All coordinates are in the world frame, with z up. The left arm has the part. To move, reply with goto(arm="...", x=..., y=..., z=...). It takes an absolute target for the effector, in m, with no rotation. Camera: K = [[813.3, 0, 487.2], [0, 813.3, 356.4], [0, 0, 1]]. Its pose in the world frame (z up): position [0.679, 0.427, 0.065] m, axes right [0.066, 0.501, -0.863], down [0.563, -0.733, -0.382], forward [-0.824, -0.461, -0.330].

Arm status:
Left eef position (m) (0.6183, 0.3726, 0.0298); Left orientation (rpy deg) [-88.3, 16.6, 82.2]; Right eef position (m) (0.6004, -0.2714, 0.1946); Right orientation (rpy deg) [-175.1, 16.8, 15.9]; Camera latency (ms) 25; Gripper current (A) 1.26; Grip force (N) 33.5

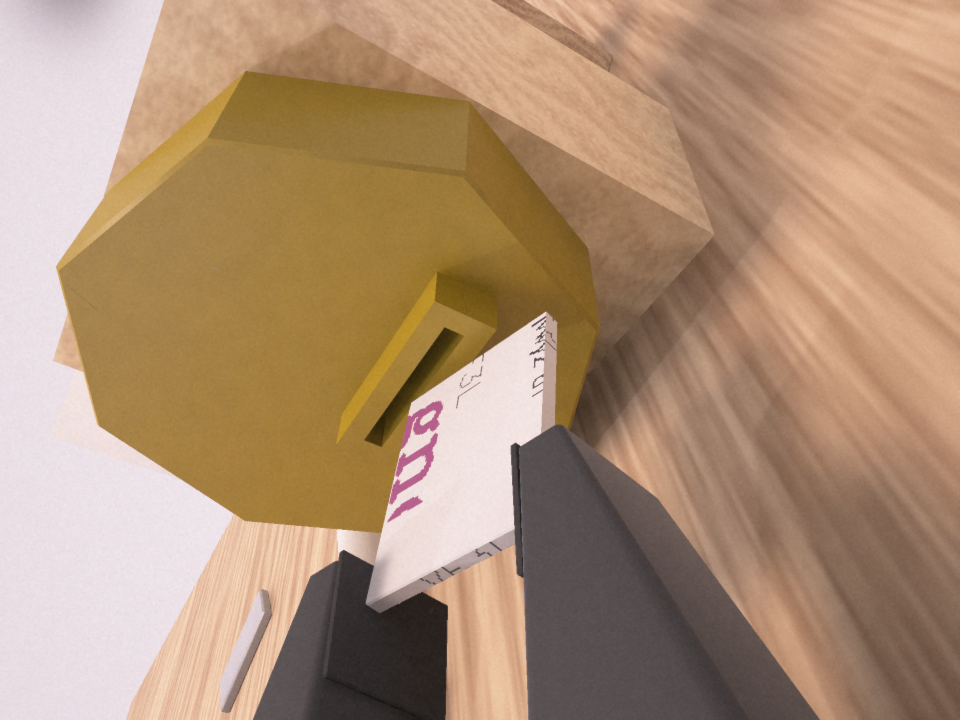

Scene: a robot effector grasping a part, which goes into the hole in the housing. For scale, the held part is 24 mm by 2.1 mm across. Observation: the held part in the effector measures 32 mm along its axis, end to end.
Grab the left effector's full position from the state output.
(0.6183, 0.3726, 0.0298)
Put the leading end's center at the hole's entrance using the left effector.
goto(arm="left", x=0.6146, y=0.3620, z=0.0345)
